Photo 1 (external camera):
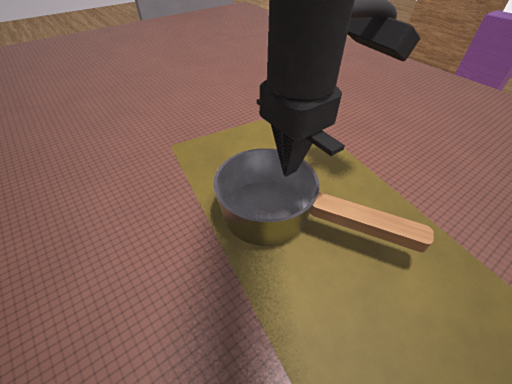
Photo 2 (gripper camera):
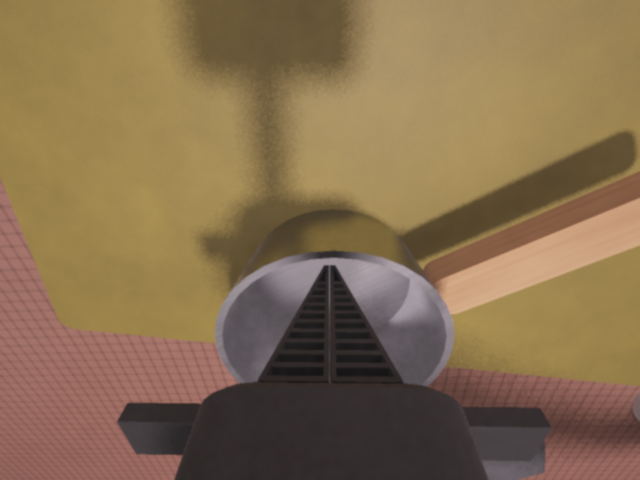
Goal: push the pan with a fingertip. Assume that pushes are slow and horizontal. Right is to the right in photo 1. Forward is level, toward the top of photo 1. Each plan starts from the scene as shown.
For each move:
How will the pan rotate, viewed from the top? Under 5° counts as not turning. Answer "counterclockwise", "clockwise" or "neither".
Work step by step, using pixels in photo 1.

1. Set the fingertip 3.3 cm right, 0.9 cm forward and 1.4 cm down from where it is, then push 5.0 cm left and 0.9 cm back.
Center of mass: (272, 202)
Path: (315, 176) to (274, 181)
Looking along the push, its line passes 2.5 cm right of the center of mass.
Pushing on the right turns it counterclockwise.
Answer: counterclockwise

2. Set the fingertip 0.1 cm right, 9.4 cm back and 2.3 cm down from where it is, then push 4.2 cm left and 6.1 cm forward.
Center of mass: (272, 202)
Path: (296, 256) to (253, 208)
Looking along the push, its line passes 2.3 cm left of the center of mass.
Pushing on the left turns it clockwise.
Answer: clockwise

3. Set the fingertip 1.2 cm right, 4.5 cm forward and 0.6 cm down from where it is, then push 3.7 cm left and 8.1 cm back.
Center of mass: (272, 202)
Path: (295, 152) to (268, 199)
Looking along the push, its line passes 0.1 cm right of the center of mass.
That leaves almost no lever to turn it.
Answer: neither

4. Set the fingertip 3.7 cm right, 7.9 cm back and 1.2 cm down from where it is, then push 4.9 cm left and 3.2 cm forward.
Center of mass: (272, 202)
Path: (333, 237) to (281, 211)
Looking along the push, its line passes 1.4 cm left of the center of mass.
Pushing on the left turns it clockwise.
Answer: clockwise

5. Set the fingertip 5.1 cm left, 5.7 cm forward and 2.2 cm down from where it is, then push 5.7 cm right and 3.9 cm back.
Center of mass: (272, 202)
Path: (246, 156) to (291, 176)
Looking along the push, its line passes 5.0 cm left of the center of mass.
Pushing on the left turns it clockwise.
Answer: clockwise
